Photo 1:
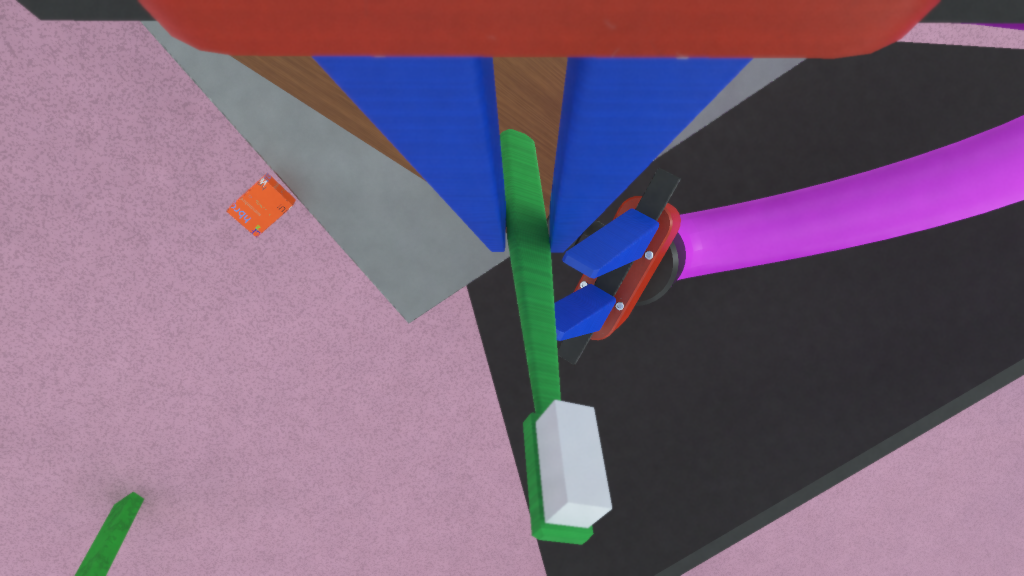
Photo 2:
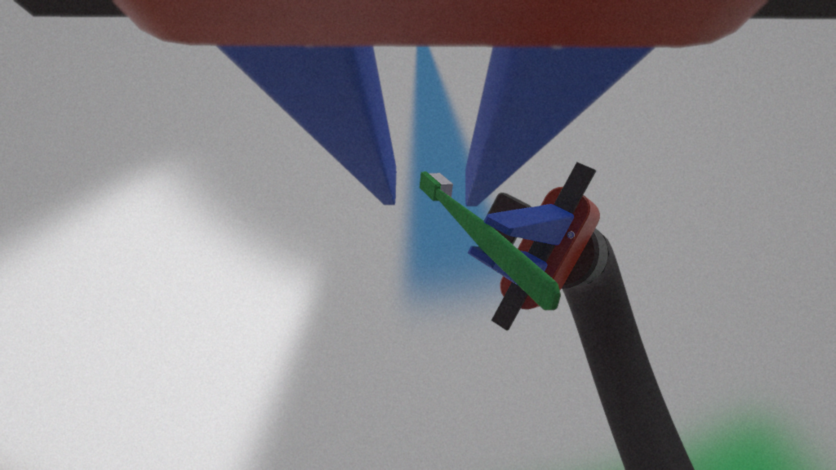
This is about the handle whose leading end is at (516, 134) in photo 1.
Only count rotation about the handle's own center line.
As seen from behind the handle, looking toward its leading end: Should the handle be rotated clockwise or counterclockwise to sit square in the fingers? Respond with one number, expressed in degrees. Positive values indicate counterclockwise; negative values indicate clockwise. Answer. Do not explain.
24
